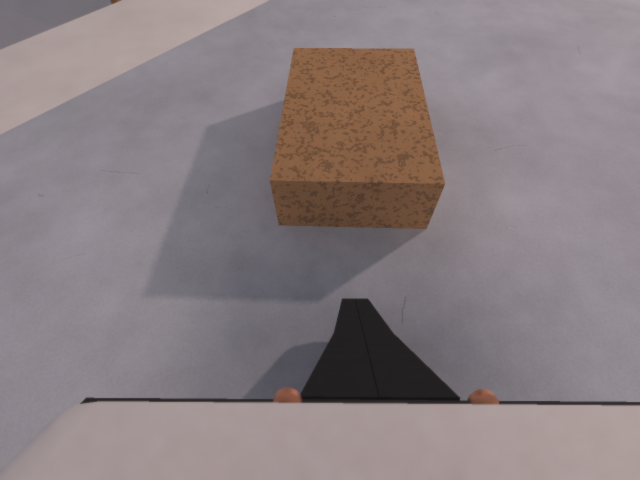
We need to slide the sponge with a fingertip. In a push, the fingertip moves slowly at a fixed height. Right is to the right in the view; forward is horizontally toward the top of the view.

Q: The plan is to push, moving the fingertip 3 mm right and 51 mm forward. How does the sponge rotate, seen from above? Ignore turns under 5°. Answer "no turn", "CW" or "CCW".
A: no turn

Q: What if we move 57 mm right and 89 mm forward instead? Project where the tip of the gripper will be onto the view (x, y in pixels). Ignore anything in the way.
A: (455, 142)
